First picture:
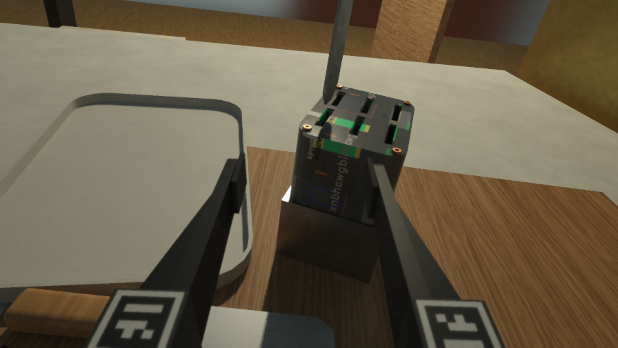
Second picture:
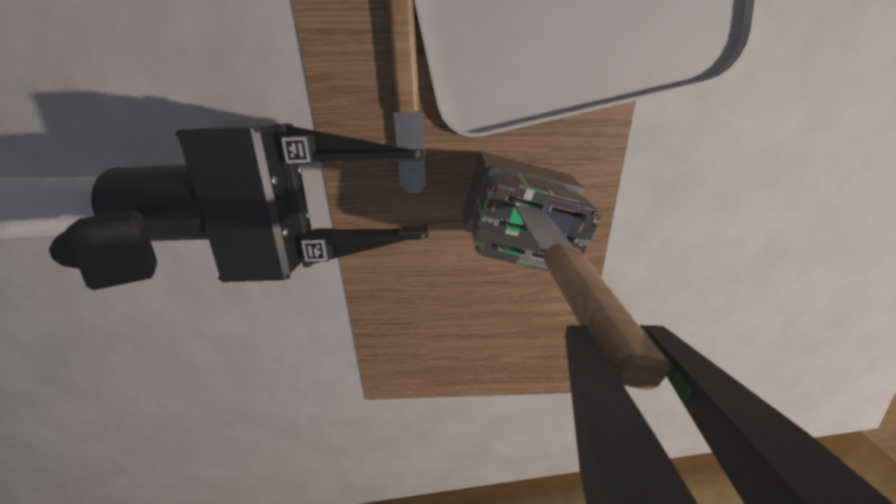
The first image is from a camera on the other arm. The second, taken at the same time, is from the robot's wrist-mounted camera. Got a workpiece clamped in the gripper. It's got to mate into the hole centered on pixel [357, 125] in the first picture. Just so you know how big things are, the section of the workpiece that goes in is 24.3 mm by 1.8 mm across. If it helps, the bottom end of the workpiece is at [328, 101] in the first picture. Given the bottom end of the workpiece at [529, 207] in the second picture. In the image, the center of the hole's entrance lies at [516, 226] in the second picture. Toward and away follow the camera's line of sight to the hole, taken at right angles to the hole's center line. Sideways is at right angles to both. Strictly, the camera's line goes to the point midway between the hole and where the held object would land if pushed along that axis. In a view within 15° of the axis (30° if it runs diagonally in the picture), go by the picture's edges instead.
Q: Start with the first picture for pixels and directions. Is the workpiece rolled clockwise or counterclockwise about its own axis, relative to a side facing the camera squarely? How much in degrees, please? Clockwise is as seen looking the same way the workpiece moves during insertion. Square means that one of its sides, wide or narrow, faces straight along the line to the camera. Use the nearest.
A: clockwise, 13.5 deg
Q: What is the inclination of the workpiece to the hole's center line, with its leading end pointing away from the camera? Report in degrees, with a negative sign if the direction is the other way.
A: -1.3
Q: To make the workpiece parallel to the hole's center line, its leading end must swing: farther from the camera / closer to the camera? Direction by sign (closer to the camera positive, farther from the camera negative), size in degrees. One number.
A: -1.3
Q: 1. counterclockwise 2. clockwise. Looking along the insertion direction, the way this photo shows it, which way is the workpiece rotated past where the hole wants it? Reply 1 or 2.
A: 2
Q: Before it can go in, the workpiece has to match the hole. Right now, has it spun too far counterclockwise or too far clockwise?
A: clockwise
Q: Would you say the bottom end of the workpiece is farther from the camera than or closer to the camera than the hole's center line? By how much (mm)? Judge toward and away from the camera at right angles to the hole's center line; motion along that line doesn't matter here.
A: farther, 3.7 mm
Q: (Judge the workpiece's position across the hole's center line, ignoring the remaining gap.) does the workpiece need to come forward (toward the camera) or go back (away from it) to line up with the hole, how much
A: forward, 3.7 mm
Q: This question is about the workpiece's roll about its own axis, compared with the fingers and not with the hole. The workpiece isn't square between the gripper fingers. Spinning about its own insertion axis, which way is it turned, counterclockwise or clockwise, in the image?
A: clockwise
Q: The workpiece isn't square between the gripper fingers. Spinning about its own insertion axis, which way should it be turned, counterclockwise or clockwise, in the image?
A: counterclockwise
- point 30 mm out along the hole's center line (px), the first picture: [369, 73]
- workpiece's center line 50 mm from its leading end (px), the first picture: [345, 6]
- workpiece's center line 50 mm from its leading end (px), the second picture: [549, 238]
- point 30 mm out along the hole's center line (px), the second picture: [524, 244]
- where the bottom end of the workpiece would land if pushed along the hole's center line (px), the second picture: [526, 203]
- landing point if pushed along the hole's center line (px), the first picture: [325, 116]
